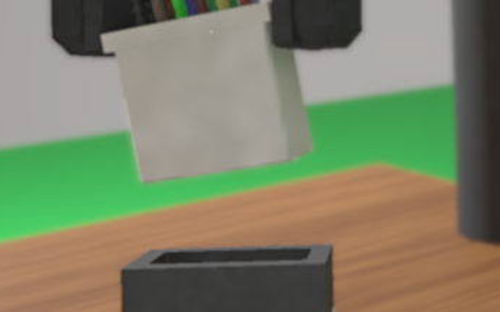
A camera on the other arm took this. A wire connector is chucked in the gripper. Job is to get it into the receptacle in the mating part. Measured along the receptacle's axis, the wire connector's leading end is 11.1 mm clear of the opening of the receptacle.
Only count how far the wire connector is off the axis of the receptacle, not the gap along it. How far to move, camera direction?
7.1 mm away from the camera.

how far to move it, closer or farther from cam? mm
farther, 7.1 mm

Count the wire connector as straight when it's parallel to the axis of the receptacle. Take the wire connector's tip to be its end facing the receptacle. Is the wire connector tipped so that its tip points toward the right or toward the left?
Its tip points toward the right.

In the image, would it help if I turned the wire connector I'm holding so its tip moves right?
No

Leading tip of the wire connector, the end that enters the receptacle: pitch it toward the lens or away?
Toward the lens

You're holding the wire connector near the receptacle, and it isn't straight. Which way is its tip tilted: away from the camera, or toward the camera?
away

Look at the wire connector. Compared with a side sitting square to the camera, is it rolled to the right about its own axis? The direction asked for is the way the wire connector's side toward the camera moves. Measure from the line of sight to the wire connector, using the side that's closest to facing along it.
No

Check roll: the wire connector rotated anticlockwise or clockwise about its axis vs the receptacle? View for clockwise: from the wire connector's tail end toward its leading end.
Clockwise
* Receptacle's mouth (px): (233, 255)
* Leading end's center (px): (227, 167)
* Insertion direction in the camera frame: [0.03, 1.00, 0.00]
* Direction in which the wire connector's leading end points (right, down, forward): [0.18, 0.98, 0.05]
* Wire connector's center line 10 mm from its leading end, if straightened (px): (225, 77)
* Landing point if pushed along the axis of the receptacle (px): (230, 267)
